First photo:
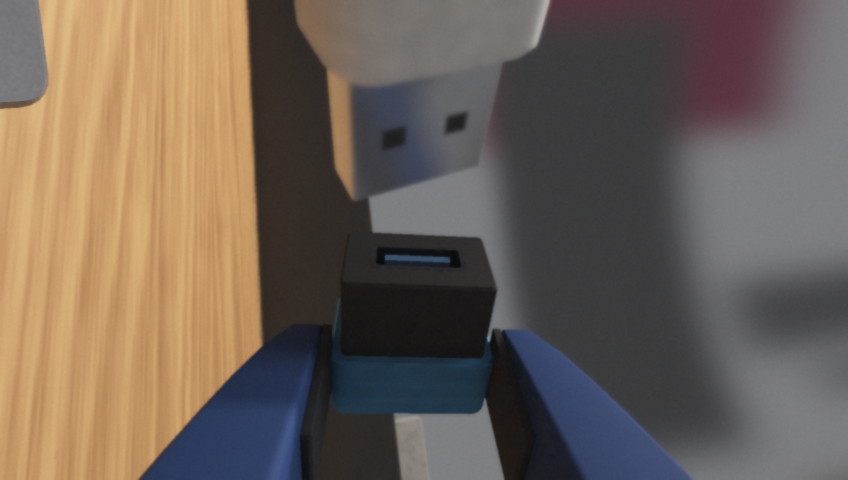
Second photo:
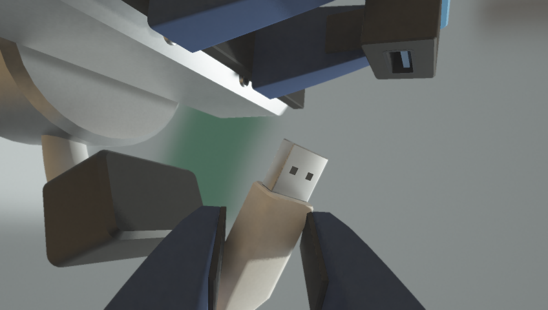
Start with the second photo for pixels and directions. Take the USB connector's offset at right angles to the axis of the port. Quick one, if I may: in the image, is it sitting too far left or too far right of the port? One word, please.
left
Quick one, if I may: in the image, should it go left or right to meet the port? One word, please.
right
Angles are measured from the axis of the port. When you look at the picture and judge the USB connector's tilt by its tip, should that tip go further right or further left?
The tip should go further left.
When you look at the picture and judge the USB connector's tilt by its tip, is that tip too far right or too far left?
The tip is too far right.
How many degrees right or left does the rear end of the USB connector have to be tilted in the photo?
19.2° right.
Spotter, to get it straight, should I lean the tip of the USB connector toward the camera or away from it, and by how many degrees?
Away from the camera, 4.1°
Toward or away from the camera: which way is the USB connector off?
Away from the camera
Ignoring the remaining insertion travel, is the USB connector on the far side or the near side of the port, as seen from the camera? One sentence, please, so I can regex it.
It is on the far side.
